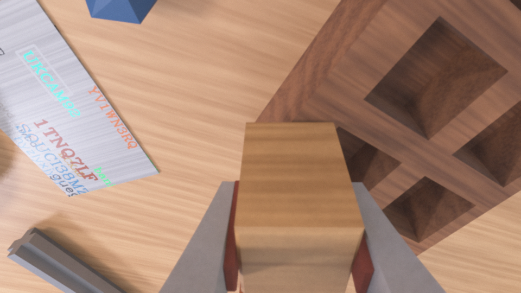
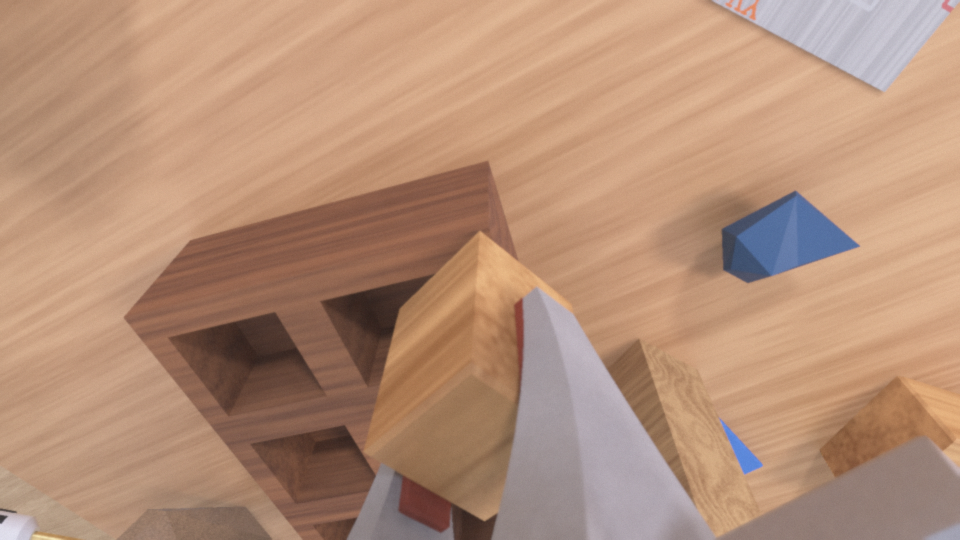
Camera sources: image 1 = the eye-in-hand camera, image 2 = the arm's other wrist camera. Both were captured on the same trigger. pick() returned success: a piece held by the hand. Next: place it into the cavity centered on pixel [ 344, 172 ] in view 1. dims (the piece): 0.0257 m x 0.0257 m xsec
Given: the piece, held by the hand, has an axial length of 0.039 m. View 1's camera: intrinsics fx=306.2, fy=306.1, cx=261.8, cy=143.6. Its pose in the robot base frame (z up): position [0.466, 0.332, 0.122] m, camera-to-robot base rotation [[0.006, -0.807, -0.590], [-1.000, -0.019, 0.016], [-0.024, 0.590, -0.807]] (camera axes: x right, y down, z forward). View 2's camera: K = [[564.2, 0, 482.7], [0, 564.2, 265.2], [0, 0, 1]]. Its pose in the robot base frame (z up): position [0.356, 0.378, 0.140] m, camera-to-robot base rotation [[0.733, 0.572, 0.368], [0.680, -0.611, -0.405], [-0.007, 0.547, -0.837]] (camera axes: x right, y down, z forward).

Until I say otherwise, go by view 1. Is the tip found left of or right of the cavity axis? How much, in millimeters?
16.9 mm left

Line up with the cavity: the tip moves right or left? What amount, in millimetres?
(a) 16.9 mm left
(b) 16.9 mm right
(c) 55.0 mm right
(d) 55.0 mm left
b

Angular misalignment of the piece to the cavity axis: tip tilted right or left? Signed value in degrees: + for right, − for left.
0

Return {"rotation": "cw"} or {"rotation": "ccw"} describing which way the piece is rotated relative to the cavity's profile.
{"rotation": "ccw"}

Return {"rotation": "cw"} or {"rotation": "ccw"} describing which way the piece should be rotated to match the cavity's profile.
{"rotation": "cw"}

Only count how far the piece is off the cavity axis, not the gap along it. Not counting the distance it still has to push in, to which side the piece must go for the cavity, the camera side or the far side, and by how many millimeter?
To the far side, 12.2 mm.

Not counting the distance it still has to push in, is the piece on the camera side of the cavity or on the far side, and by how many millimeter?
On the camera side, 12.2 mm.

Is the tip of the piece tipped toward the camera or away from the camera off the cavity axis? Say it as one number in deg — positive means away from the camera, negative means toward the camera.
-1

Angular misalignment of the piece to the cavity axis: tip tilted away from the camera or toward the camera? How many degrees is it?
1° toward
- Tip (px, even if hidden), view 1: (287, 154)
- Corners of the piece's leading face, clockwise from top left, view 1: (249, 123), (329, 123), (321, 180), (252, 180)
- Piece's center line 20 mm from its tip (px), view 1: (291, 201)
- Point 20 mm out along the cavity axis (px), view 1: (357, 218)
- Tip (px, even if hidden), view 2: (485, 303)
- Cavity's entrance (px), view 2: (400, 334)
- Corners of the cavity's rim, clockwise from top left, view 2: (319, 301), (438, 273), (475, 365), (367, 387)
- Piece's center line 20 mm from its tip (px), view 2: (482, 368)
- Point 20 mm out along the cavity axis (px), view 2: (387, 402)
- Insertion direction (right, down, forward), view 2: [0.01, -0.55, 0.84]
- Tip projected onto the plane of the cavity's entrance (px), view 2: (485, 302)
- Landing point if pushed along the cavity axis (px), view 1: (287, 153)

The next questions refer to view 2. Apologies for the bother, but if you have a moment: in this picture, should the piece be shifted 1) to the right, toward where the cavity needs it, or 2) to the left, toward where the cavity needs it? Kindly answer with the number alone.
2

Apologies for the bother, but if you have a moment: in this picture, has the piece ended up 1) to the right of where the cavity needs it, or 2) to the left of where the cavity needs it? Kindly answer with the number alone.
1
